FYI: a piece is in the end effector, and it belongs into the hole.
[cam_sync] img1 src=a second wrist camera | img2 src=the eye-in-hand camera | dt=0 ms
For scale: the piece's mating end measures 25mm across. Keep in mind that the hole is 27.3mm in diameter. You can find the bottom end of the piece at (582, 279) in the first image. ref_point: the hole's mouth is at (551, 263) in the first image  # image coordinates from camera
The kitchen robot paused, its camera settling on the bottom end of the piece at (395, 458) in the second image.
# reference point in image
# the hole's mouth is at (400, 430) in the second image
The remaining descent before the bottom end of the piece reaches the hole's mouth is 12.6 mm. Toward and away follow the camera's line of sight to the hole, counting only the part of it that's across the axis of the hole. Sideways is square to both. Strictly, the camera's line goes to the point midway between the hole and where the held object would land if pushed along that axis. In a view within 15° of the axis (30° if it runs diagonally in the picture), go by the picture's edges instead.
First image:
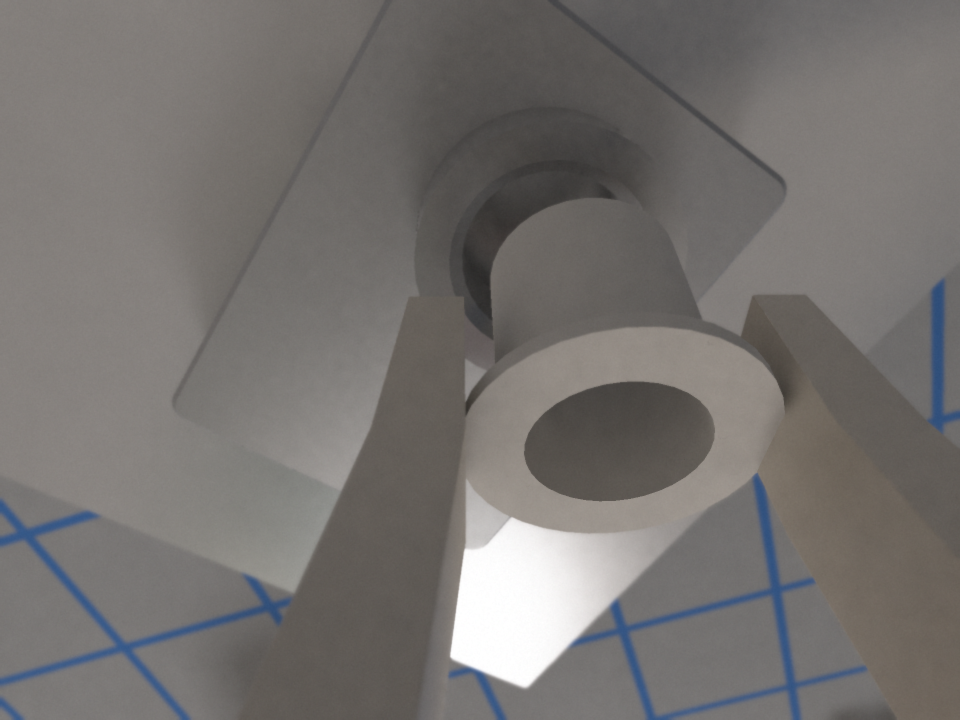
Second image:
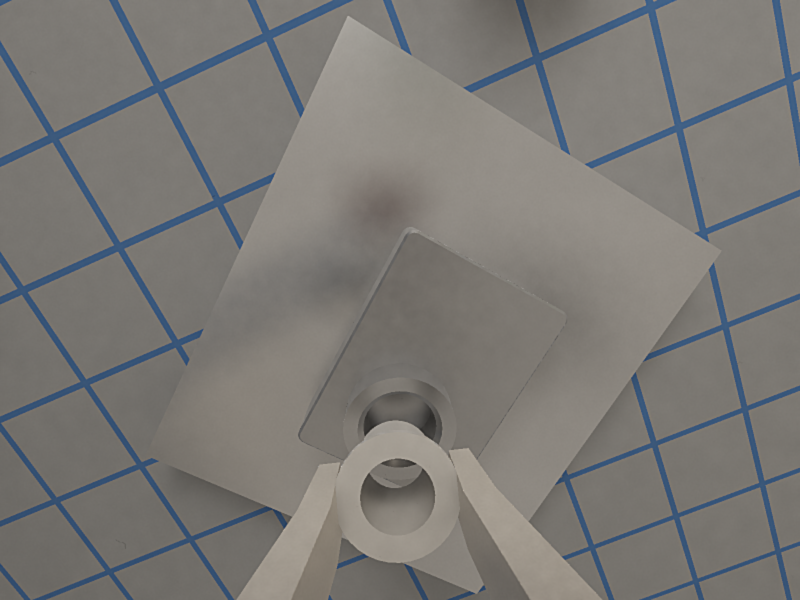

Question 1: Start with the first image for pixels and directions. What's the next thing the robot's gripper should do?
Tilt the piece's rear end 8 degrees right and 14 degrees towards the camera, pivoting on its leading end. Shift the piece 3.2 mm left and 1.2 mm away from the camera. Then push it straight in.
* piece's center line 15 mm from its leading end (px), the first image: (598, 355)
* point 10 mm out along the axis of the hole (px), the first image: (561, 289)
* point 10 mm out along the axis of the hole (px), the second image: (401, 446)
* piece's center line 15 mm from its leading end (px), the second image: (396, 475)
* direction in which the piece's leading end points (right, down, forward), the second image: [-0.04, 0.05, 1.00]
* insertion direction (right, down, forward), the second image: [-0.04, -0.22, 0.97]
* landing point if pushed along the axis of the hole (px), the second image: (394, 436)
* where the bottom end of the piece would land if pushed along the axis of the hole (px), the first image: (567, 248)
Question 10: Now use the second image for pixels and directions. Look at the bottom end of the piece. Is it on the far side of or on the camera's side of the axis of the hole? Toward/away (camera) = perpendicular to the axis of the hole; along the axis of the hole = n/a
far side
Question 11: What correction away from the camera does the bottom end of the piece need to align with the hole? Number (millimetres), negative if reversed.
-2.5
